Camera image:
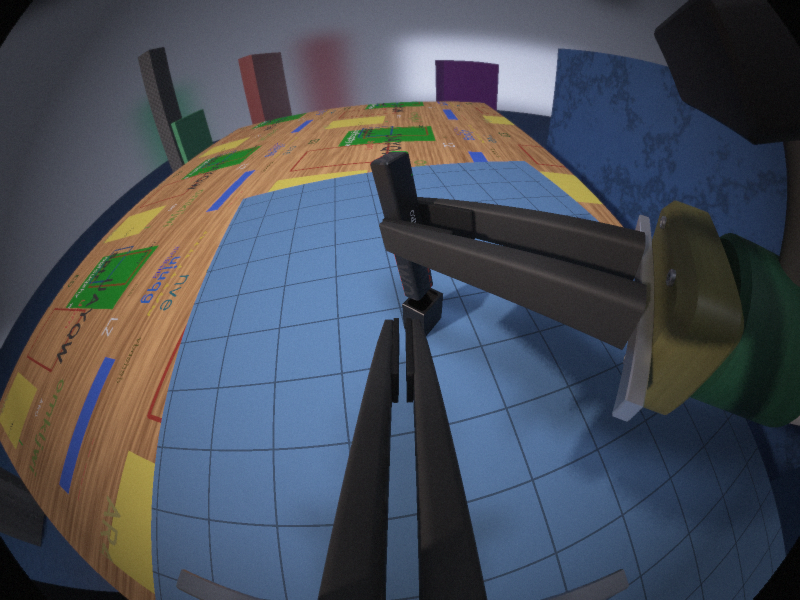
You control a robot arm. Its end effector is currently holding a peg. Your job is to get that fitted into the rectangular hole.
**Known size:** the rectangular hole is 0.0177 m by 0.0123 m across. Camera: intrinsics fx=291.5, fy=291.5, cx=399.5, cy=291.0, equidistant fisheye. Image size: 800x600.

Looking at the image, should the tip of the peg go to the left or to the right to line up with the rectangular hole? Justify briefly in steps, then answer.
Leading end at (419,290), rectangular hole at (423,298)
Gap along the axis ≈ 7.0 mm
Pushed straight in, it lands at (419,298)
Its miss has a component of 3.7 px to the left
Scale that way ≈ 1.65 px/mm
Offset = 3.7 / 1.65 = 2.2 mm
So: Right
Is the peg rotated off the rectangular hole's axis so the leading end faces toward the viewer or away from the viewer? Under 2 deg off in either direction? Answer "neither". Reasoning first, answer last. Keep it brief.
Leading end at (419,290)
50 mm back along its center line: (402,215)
If it were straight, that would be at (418,216)
The difference has a component of 2.4 px away from the viewer
At about 1.06 px/mm, that's 2.4 / 1.06 = 2.3 mm
Its top leans asin(2.3 / 50) = 3° that way, so its leading end points toward the viewer
So: Toward
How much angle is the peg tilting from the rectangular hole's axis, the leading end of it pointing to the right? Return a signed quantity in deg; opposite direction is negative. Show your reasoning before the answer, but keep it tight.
Leading end at (419,290)
50 mm back along its center line: (402,215)
If it were straight, that would be at (418,216)
The difference has a component of 15.3 px to the left
At about 2.08 px/mm, that's 15.3 / 2.08 = 7.4 mm
Its top leans asin(7.4 / 50) = 9° that way, so its leading end points to the right
So: 9
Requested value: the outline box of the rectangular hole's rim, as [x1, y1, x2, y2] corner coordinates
[406, 285, 439, 311]
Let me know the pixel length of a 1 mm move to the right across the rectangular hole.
1.6
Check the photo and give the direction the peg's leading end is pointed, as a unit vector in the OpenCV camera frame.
[0.20, 0.72, 0.67]
